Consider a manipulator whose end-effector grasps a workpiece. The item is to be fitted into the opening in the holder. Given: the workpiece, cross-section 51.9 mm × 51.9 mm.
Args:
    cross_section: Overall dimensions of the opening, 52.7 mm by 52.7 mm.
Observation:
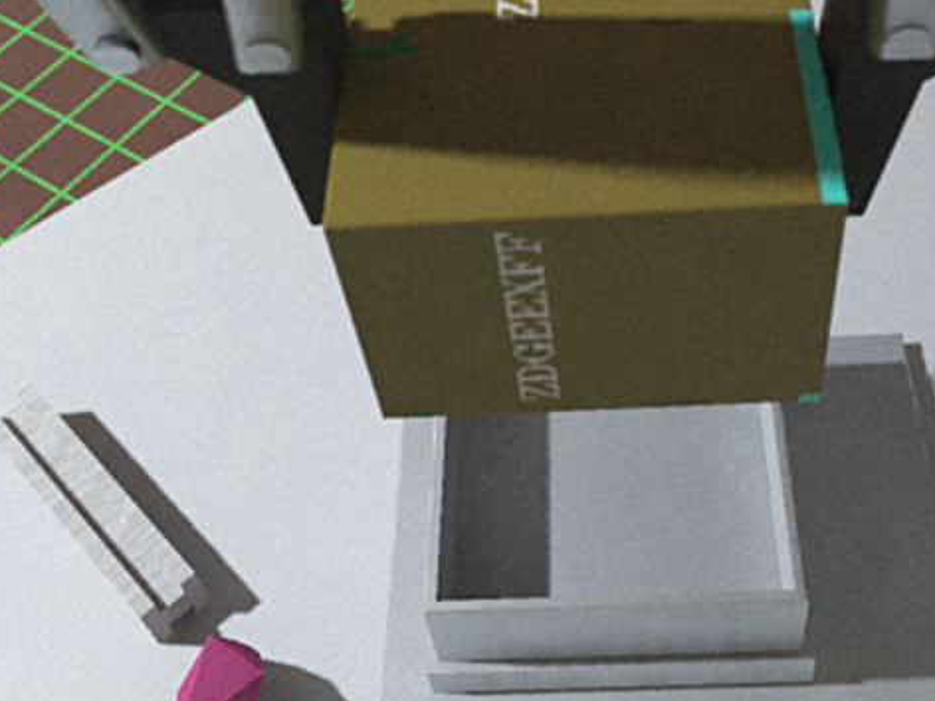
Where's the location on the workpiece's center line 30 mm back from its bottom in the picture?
(580, 77)
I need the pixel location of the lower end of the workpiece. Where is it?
(593, 241)
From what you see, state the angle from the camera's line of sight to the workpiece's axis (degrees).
38.9°
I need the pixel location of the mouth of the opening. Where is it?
(608, 439)
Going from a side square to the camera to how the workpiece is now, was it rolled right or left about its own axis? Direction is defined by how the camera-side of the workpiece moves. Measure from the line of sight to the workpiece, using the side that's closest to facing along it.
left
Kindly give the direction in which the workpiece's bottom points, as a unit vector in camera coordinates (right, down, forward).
[0.08, 0.64, 0.76]
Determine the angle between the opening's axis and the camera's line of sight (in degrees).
30.7°
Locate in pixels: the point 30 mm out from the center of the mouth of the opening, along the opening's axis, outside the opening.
(599, 330)
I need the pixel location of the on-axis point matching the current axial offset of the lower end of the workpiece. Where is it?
(592, 241)
